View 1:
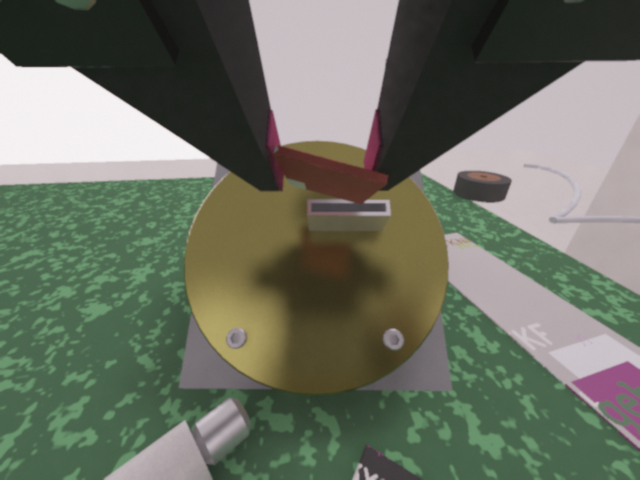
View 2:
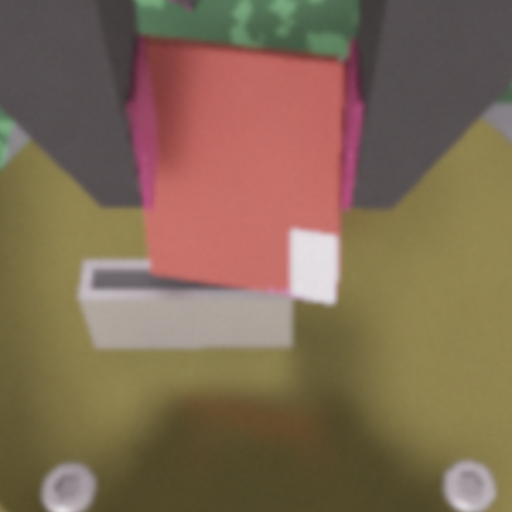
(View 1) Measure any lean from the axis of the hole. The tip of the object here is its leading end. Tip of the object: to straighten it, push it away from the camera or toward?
Toward

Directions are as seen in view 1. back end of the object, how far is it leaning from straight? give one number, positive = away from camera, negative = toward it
-20°

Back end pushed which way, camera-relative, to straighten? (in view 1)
Away from the camera.

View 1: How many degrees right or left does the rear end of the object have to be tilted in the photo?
3° left.

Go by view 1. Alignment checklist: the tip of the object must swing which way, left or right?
right

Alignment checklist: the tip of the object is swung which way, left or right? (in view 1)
left

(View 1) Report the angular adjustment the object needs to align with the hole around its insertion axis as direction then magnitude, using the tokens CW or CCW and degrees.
CCW 15

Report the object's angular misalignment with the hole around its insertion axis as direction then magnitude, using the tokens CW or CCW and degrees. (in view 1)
CW 15

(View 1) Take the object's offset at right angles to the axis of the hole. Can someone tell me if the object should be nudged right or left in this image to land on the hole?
It should be nudged right.

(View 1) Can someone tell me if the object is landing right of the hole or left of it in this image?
It's landing left of it.

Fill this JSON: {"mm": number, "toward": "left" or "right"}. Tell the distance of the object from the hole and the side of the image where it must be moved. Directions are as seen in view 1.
{"mm": 7.9, "toward": "right"}

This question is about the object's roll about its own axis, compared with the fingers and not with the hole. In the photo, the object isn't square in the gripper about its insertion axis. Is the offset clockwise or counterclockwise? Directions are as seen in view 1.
Clockwise

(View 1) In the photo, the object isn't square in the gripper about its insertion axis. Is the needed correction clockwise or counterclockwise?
Counterclockwise

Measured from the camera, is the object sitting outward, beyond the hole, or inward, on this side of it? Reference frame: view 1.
Outward

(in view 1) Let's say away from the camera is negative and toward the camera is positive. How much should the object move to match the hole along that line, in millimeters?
+2.4 mm

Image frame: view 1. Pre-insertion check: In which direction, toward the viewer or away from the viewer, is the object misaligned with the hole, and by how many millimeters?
Away from the viewer, 2.4 mm
